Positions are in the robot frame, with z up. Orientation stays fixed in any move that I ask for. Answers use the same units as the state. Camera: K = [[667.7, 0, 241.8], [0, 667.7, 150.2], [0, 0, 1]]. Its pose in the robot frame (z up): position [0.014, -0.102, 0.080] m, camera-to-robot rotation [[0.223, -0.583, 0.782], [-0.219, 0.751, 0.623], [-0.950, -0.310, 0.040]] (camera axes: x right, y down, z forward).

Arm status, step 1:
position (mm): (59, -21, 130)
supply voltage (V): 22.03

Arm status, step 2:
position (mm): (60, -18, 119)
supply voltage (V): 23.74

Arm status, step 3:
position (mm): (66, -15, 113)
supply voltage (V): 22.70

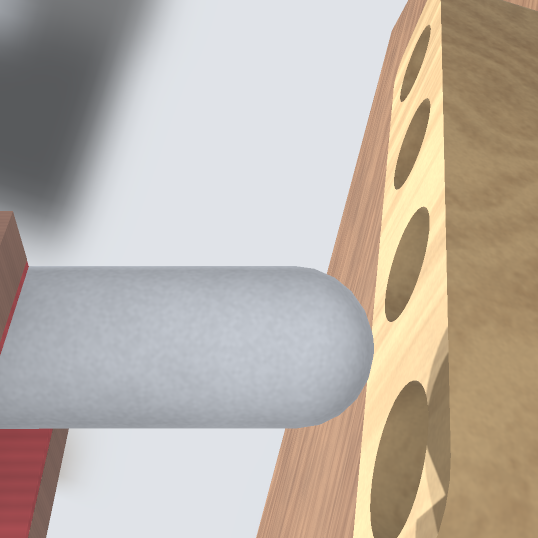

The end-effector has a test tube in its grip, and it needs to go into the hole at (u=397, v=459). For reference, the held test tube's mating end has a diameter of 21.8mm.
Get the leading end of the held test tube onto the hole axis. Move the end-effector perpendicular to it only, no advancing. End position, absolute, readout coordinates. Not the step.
(59, -1, 113)
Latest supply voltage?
22.70 V
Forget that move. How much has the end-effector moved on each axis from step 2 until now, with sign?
(6, 3, -6)
